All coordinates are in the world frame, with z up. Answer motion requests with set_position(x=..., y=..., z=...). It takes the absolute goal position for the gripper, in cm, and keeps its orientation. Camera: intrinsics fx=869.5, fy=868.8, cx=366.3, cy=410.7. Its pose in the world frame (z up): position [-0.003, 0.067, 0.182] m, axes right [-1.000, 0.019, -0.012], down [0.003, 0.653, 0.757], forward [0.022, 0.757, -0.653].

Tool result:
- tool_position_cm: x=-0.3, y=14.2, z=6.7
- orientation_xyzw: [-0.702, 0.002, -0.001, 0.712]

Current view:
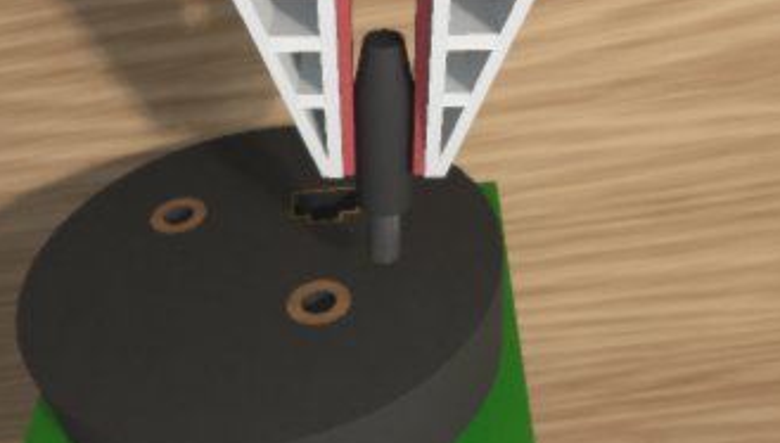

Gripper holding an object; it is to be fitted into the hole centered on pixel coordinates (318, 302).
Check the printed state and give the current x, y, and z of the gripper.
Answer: x=-0.3, y=14.2, z=6.7
